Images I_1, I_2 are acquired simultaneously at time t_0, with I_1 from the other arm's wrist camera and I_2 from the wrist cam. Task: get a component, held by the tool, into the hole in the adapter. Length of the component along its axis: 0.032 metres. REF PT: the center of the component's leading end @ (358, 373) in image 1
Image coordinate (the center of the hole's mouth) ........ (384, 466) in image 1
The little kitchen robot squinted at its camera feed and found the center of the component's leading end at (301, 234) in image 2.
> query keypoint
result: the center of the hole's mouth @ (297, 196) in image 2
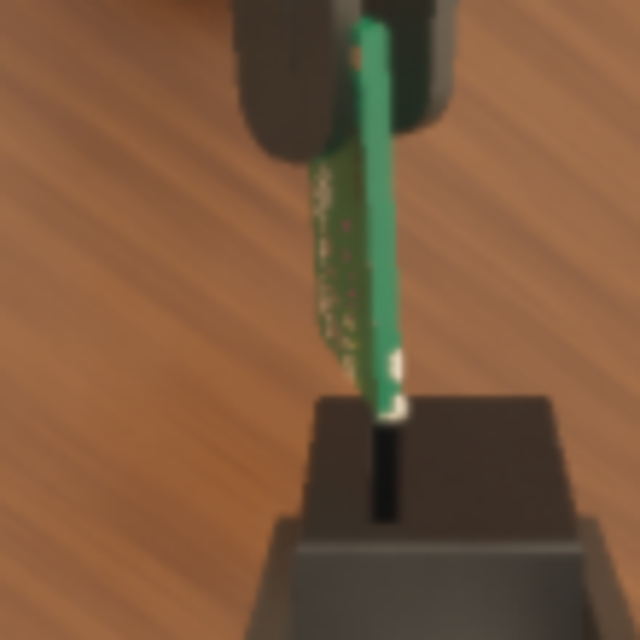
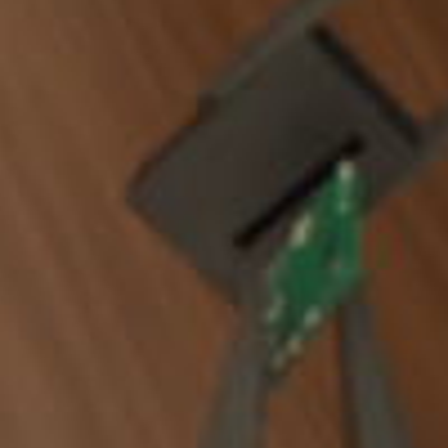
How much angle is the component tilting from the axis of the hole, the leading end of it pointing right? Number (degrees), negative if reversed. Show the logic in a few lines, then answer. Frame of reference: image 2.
Leading end at (301, 234)
30 mm back along its center line: (294, 340)
If it were straight, that would be at (287, 333)
The difference has a component of 8.5 px right
At about 8.61 px/mm, that's 8.5 / 8.61 = 1.0 mm
Its tail end leans asin(1.0 / 30) = 2° that way, so its leading end points left
=> -2

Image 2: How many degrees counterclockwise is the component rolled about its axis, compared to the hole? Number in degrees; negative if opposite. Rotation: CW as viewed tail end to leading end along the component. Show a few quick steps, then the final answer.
Across its leading end, its midline runs from (295, 230) to (308, 238)
Matched to the hole, that would run from (296, 229) to (306, 239)
So it's rolled about 14° counterclockwise
=> +14

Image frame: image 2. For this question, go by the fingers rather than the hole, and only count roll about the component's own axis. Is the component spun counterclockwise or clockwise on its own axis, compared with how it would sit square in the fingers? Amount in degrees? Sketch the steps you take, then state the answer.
Across its leading end, its midline runs from (295, 230) to (308, 238)
Square in the fingers, that would run from (294, 234) to (309, 234)
So it's rolled about 32° clockwise
=> clockwise, 32°

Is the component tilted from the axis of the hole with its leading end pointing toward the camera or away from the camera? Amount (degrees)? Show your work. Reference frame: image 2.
If it were straight, the component would be seen about 23° from end-on
It's seen about 24° from end-on
Its tail end leans 24 - 23 = 1° away from the camera, so its leading end points toward the camera
=> toward, 1°

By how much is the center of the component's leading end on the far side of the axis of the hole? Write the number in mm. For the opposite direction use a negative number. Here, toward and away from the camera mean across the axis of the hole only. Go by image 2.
+2.0
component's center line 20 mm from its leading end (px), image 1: (346, 151)
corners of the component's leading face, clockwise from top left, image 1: (319, 335), (340, 333), (403, 417), (378, 420)
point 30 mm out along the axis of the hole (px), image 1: (383, 135)
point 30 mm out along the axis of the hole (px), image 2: (283, 285)
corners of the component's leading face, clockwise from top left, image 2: (343, 161), (356, 169), (261, 303), (249, 295)
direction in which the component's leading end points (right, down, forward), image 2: [0.05, -0.44, 0.90]
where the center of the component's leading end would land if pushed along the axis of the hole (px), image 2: (305, 211)
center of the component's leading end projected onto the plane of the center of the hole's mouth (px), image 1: (359, 463)

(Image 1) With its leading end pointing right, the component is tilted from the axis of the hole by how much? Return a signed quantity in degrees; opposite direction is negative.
+2

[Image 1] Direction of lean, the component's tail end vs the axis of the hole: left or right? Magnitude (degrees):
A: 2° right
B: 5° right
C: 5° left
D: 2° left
D
